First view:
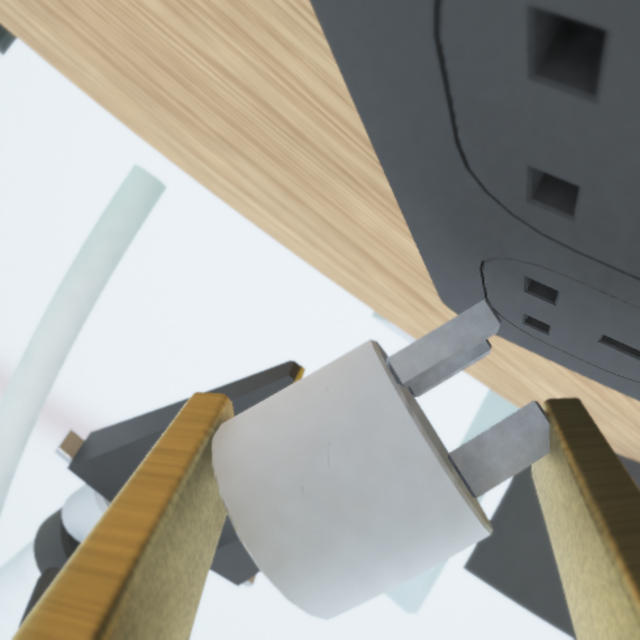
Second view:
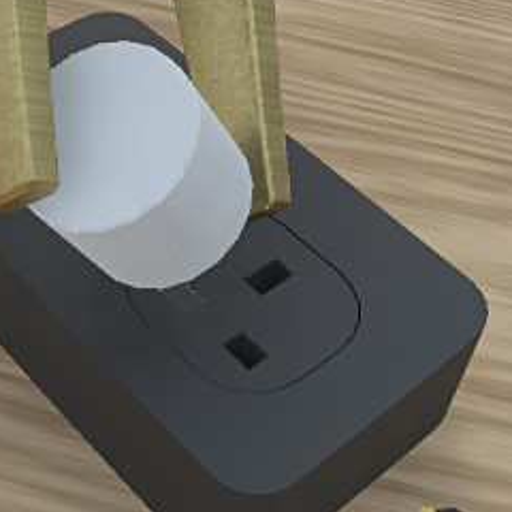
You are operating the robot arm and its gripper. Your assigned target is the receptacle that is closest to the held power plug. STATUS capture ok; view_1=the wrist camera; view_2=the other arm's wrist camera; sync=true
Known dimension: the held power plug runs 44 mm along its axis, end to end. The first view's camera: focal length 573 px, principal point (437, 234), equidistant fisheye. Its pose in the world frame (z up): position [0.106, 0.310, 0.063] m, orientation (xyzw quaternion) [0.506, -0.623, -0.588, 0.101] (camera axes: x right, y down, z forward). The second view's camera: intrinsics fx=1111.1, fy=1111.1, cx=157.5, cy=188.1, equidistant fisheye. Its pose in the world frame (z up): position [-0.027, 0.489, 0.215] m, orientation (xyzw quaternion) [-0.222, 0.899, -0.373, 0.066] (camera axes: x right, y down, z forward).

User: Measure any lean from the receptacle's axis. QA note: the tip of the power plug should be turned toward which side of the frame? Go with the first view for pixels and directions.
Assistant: Left
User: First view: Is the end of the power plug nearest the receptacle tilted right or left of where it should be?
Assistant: right
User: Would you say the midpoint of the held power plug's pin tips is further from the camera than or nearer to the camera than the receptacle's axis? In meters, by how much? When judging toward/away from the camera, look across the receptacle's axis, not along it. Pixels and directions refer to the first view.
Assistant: Nearer, 0.0106 m
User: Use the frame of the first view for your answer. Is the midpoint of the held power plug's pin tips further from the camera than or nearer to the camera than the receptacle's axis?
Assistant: Nearer
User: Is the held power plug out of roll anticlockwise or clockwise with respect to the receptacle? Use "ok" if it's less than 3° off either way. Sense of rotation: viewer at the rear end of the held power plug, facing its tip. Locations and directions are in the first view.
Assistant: Clockwise
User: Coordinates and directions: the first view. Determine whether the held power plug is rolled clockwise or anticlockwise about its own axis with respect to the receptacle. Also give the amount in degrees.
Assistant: Clockwise, 6.3°
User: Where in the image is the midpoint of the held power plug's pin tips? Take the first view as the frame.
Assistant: (522, 380)
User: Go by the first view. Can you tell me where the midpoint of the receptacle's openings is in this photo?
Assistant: (586, 331)
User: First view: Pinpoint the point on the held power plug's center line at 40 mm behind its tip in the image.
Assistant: (299, 509)
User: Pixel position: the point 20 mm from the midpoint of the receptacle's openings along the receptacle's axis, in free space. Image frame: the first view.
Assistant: (537, 435)
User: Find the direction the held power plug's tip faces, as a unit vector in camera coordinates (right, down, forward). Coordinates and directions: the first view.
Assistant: [0.85, -0.50, 0.15]
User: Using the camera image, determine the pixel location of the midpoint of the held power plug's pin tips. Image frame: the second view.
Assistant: (192, 230)
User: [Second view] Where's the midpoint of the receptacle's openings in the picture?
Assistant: (242, 293)
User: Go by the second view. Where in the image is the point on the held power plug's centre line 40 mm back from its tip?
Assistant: (108, 141)
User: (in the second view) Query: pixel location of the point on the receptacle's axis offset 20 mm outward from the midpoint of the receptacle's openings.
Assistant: (253, 228)
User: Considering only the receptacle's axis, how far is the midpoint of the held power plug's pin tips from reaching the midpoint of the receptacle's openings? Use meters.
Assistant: 0.0140 m
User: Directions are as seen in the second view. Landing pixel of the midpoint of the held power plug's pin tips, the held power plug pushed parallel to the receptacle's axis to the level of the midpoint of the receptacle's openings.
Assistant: (187, 275)
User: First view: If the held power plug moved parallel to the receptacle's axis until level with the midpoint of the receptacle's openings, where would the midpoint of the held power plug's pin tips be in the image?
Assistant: (561, 301)
